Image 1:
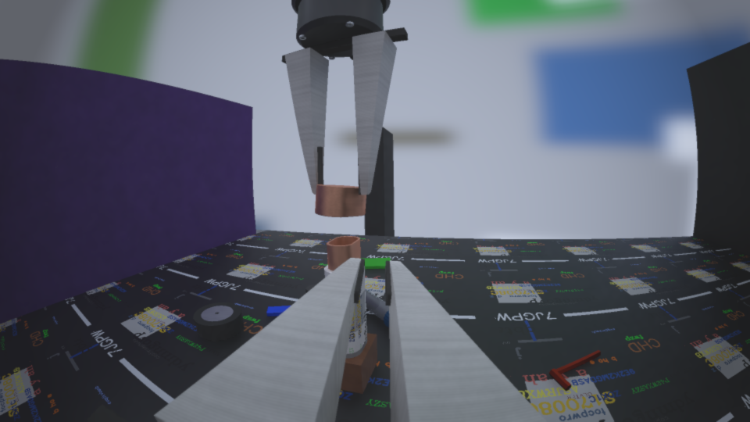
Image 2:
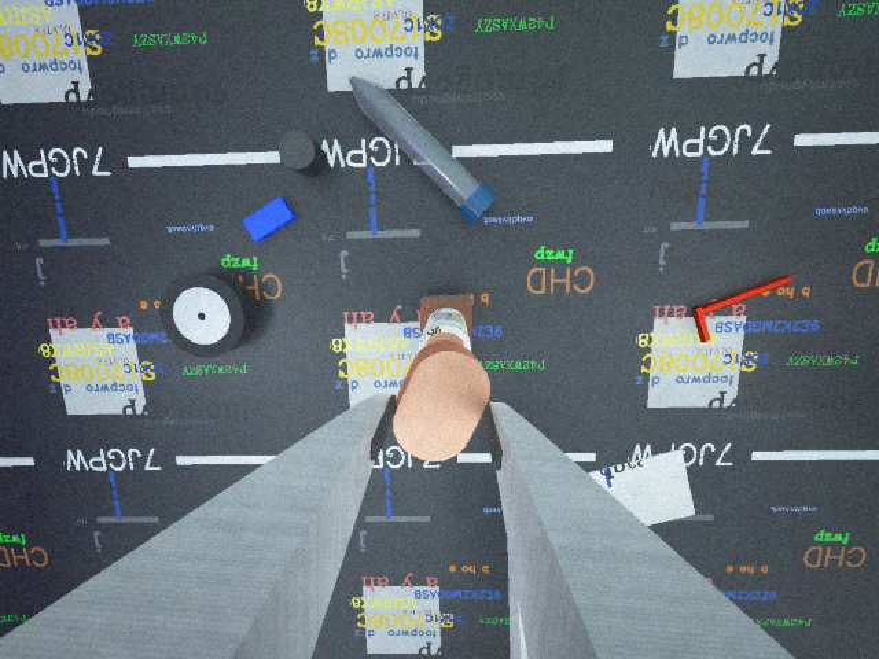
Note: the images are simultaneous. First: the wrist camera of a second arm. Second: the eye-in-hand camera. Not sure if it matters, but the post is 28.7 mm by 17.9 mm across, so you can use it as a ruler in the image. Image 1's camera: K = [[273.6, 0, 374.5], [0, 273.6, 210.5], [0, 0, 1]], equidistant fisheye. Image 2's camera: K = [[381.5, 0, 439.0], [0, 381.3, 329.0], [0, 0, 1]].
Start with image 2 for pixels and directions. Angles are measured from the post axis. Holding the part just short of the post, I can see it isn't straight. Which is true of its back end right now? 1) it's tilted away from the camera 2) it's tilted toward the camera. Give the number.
2
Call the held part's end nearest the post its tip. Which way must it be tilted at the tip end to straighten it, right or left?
right
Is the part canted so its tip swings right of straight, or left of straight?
Left
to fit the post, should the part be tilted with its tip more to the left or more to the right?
right
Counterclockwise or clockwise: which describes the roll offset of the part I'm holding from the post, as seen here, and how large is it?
Clockwise, 26°.
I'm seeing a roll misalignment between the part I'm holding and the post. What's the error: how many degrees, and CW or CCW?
26° CW
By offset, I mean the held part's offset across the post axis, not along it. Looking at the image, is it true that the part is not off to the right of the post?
Yes
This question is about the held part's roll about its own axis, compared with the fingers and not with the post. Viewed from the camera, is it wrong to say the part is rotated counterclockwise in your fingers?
Yes
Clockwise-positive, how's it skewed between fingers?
+21°
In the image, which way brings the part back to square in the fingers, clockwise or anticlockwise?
anticlockwise
